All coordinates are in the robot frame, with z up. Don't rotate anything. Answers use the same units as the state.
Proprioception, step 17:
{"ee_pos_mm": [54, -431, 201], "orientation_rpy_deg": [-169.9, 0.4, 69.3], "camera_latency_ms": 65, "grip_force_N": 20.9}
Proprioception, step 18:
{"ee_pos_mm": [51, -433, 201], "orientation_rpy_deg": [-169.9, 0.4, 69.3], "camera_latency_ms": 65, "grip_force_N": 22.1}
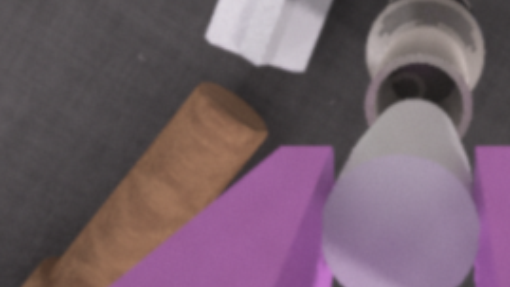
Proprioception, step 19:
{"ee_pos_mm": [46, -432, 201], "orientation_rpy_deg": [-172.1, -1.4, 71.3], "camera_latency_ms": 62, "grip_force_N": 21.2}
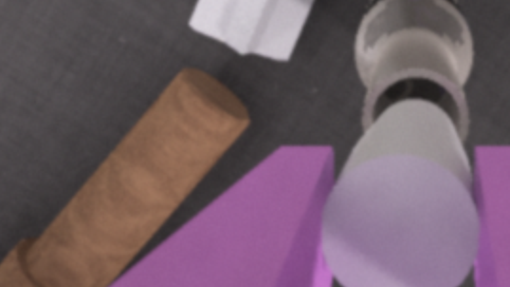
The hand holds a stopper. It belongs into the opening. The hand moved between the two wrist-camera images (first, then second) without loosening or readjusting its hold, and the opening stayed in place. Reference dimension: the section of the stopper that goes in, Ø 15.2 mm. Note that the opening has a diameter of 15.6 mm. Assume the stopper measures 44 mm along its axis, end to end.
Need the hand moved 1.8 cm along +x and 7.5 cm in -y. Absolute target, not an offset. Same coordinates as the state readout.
[64, -507, 201]
